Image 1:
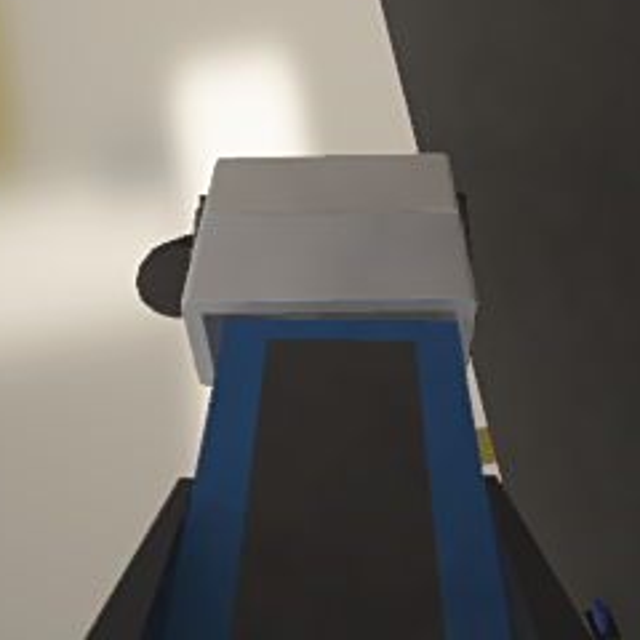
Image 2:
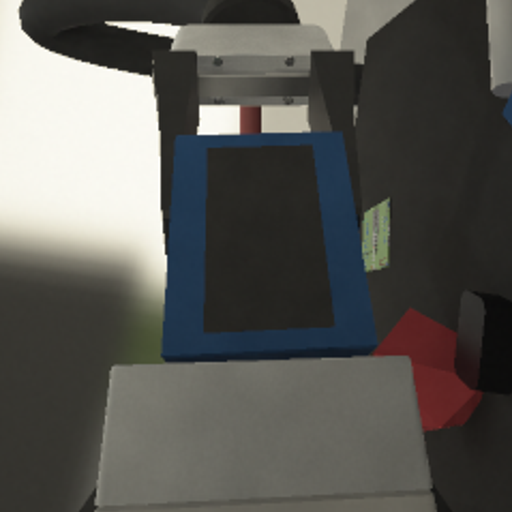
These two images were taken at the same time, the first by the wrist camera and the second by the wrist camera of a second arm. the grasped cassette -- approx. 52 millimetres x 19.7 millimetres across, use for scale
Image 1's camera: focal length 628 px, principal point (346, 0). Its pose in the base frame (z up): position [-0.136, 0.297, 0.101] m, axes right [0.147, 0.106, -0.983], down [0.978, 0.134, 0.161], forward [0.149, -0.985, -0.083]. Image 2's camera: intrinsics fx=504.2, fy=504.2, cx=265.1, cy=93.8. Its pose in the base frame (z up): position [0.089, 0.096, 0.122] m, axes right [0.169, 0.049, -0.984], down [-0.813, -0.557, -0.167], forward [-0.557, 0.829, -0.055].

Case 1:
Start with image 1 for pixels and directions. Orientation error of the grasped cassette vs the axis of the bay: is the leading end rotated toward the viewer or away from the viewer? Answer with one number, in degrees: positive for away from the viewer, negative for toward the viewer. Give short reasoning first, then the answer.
Leading end at (341, 346)
30 mm back along its center line: (339, 497)
If it were straight, that would be at (341, 501)
The difference has a component of 4.4 px toward the viewer
At about 2.44 px/mm, that's 4.4 / 2.44 = 1.8 mm
Its back end leans asin(1.8 / 30) = 3° that way, so its leading end points away from the viewer
Answer: 3

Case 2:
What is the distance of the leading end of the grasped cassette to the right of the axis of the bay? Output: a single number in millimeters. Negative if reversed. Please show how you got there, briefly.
Leading end at (341, 346), bay at (331, 345)
Gap along the axis ≈ 1.8 mm
Pushed straight in, it lands at (341, 338)
Its miss has a component of 10.3 px to the right
Scale that way ≈ 4.26 px/mm
Offset = 10.3 / 4.26 = 2.4 mm
Answer: 2.4

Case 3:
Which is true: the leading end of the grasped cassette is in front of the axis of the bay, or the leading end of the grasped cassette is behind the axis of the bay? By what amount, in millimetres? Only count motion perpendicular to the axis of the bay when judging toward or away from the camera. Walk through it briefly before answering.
Image 1: leading end at (341, 346), bay at (331, 345)
Image 2: leading end at (269, 360), bay at (260, 367)
Let g be the gap along the axis, d the offset away from image 1's camera, and s the offset to the right in image 1
s ≈ 2.4 mm
In image 1 it looks 0.3 mm out along the axis: 0.86 g + 0.51 d = 0.3
In image 2 it looks 1.6 mm out along the axis: 1.0 g + 0.09 d = 1.6
Solving: g = 1.8 mm, d = -2.5 mm
Answer: in front, 2.5 mm
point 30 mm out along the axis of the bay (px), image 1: (329, 496)
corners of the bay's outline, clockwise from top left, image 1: (201, 313), (457, 310), (449, 373), (214, 377)
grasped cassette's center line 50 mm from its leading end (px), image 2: (260, 182)
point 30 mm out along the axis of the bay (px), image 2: (257, 246)
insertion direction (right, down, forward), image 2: [0.04, 0.83, -0.55]
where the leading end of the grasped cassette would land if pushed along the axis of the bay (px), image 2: (269, 368)
